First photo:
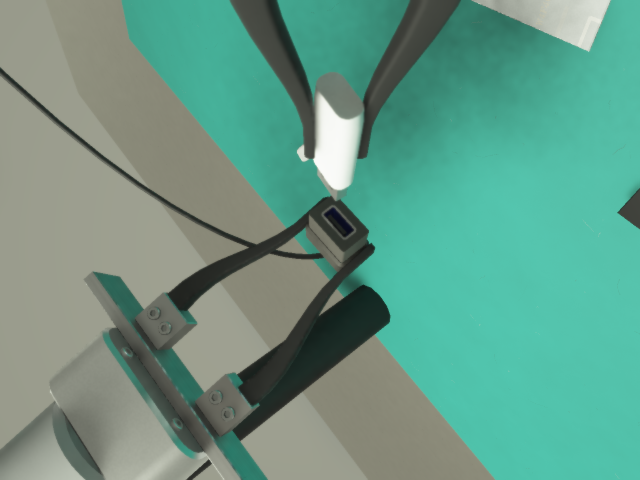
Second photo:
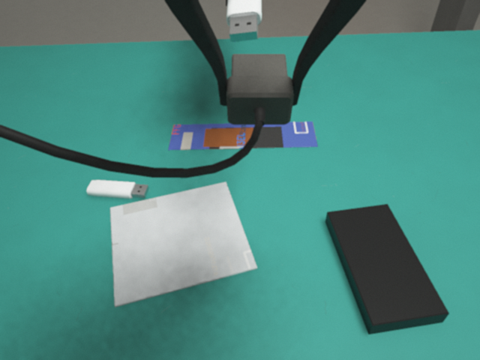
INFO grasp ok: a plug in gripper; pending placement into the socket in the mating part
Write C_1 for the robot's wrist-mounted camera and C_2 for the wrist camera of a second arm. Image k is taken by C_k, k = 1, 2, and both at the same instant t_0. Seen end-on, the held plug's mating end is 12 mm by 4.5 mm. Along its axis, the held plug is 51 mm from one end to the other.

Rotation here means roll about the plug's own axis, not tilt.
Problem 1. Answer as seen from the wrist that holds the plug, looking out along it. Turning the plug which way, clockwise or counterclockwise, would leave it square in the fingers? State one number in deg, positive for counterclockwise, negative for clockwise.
-32
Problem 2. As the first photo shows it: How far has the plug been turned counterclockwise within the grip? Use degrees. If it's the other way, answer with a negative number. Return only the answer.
32
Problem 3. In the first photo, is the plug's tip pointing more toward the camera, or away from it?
away
